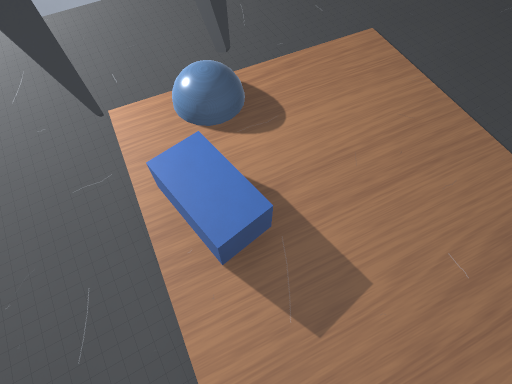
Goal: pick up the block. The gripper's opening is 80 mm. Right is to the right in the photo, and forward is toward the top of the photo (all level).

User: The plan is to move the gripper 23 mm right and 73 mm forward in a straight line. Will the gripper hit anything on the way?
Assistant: No.
